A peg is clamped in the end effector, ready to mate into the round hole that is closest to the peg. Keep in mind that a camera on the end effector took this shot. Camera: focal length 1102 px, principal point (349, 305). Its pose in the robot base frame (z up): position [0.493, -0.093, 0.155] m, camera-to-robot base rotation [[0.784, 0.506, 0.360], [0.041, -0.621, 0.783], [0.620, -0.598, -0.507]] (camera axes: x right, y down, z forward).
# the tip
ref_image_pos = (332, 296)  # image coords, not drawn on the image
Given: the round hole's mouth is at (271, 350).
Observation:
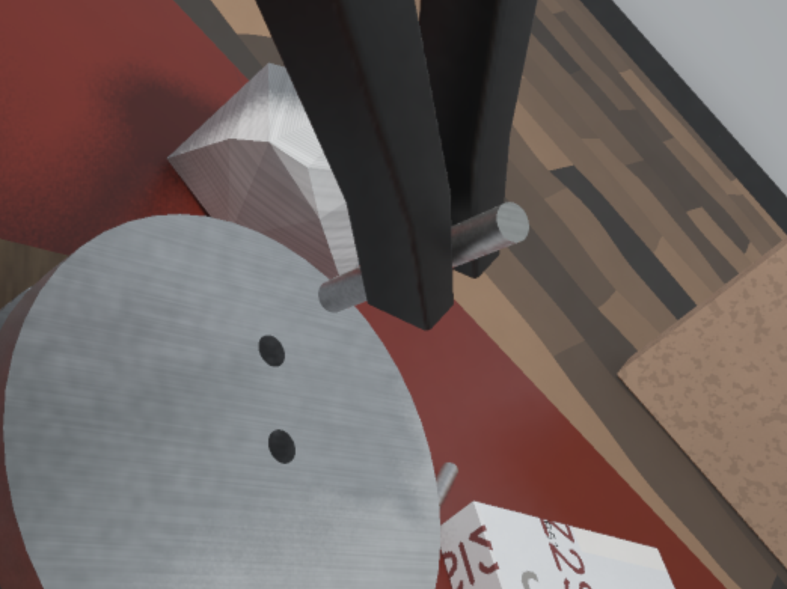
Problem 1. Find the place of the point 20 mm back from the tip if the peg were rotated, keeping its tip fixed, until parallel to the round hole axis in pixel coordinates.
(440, 235)

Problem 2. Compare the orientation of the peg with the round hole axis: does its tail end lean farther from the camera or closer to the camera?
Closer

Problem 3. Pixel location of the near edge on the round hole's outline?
(261, 356)

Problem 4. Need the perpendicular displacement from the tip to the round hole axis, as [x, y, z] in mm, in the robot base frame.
[0.2, -4.1, -1.0]

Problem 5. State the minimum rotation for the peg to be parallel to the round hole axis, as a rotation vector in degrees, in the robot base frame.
[-16, 5, 3]

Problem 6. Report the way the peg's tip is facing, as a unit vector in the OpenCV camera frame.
[-0.53, 0.20, 0.83]

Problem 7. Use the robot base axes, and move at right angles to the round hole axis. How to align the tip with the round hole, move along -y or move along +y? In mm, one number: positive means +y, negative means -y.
-4.1

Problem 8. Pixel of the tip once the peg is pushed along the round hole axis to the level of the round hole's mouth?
(277, 327)

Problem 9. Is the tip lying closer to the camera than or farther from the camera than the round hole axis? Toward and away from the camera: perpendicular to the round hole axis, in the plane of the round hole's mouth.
Farther

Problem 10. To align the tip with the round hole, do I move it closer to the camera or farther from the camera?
Closer

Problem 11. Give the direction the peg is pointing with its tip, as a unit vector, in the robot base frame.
[-0.01, 0.50, -0.87]

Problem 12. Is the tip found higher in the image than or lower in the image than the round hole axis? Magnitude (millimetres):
2.5 mm higher

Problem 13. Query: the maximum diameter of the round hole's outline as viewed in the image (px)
34

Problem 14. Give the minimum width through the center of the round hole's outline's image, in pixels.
24
